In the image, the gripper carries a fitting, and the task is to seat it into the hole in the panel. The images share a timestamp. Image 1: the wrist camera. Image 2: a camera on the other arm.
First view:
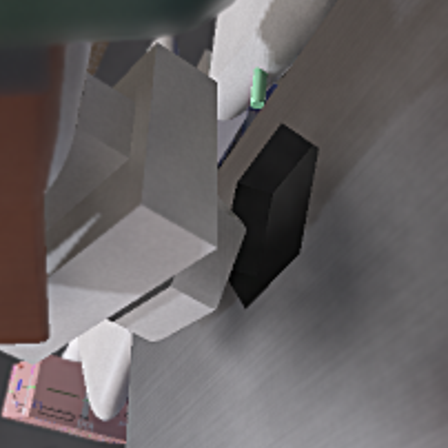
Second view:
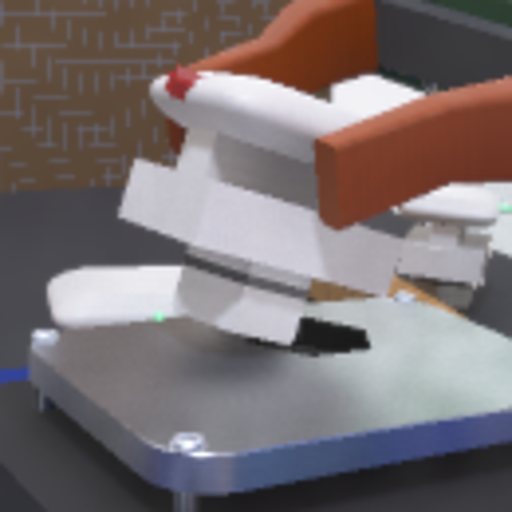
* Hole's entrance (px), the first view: x=264, y=213
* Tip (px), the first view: x=188, y=266
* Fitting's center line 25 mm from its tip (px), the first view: x=78, y=205
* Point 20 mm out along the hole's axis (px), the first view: x=149, y=179
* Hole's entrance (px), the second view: x=307, y=335
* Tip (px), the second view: x=230, y=323
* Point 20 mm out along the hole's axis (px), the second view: x=314, y=249
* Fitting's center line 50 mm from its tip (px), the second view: x=299, y=103
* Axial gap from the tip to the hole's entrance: 4 mm
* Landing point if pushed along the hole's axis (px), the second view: x=229, y=342
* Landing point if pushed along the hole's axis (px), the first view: x=210, y=272
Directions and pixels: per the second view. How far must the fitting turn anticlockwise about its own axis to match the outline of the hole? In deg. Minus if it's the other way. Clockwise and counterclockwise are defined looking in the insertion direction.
+1
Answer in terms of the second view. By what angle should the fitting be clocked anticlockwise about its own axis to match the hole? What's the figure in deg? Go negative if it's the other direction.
+1
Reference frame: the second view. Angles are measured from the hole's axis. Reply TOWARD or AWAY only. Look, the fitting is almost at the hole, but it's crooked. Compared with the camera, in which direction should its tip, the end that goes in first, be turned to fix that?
AWAY
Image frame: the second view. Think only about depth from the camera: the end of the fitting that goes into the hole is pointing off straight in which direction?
Toward the camera
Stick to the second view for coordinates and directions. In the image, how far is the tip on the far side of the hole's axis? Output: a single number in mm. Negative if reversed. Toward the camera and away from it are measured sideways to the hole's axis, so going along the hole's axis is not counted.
-10
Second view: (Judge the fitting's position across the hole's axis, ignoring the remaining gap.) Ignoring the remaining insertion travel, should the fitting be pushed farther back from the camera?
Yes.
